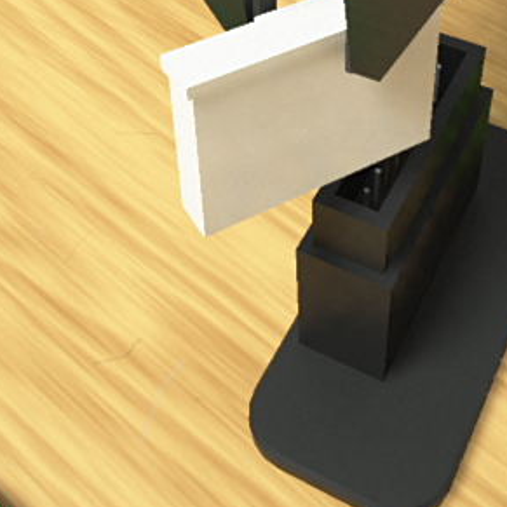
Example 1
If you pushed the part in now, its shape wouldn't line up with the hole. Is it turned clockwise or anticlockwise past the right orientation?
It's turned clockwise past it.

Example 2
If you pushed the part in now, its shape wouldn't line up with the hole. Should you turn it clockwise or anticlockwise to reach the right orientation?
Turn it anticlockwise.

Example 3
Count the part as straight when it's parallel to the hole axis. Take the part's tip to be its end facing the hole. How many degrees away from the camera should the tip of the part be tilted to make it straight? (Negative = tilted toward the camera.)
7°

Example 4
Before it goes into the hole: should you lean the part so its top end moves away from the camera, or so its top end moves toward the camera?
toward

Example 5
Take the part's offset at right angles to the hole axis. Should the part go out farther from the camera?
Yes

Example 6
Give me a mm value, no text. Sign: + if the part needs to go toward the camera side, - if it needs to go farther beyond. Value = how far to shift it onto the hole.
-19.4

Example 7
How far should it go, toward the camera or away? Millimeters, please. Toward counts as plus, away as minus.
-19.4 mm

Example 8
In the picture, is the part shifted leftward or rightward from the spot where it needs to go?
It's shifted leftward.
